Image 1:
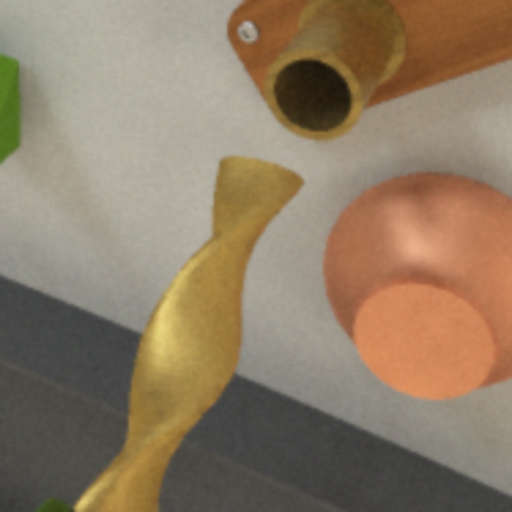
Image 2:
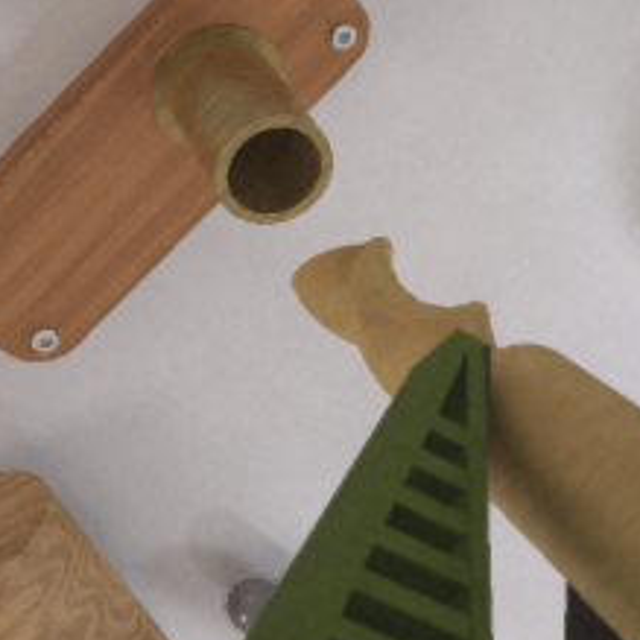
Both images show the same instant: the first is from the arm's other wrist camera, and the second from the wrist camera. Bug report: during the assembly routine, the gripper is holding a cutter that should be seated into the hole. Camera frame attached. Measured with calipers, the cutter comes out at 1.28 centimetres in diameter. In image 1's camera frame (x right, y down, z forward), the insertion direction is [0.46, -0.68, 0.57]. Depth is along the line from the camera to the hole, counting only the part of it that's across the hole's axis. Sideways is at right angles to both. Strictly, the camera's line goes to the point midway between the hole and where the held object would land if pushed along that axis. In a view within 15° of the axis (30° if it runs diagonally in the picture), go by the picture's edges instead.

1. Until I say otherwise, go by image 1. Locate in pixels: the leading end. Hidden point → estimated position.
[261, 172]

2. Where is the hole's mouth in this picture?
[312, 95]

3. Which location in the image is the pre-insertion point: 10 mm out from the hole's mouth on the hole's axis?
[295, 122]

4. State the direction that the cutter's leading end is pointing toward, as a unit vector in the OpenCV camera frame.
[0.39, -0.88, 0.29]

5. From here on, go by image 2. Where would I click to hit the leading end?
[341, 269]

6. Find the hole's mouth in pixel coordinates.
[275, 171]

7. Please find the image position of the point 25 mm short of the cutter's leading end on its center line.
[401, 320]

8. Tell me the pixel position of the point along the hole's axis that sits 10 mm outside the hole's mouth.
[298, 206]

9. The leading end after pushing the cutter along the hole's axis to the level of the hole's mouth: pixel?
[275, 171]

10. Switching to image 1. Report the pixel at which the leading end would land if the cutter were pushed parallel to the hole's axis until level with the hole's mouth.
[312, 95]

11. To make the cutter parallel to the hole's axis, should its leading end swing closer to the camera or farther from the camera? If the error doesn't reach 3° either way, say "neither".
farther

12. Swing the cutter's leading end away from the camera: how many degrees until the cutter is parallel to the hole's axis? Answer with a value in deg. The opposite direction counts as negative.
17.9

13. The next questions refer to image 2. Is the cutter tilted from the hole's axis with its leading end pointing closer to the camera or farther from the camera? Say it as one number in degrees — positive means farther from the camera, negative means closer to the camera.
19.5

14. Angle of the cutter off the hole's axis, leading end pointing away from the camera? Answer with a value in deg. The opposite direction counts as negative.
19.5
